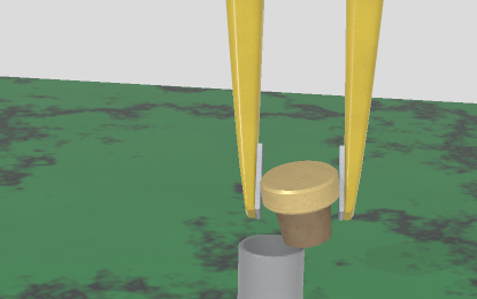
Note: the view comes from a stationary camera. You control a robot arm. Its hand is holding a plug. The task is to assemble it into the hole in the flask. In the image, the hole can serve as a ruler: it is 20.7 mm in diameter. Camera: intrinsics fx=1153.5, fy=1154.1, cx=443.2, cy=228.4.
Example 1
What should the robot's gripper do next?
Tilt the plug's upper end 9 deg right and 6 deg to the far side, pivoting on its leading end. Move the plug 13 mm left and 2 mm to the near side. Then push it straight in.
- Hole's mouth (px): [271, 245]
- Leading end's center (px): [307, 236]
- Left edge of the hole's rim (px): [242, 244]
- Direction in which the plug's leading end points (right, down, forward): [0.07, 0.89, 0.45]
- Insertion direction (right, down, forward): [-0.08, 0.94, 0.33]
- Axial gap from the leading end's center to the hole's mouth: 3 mm
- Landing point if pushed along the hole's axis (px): [307, 244]
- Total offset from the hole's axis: 13 mm
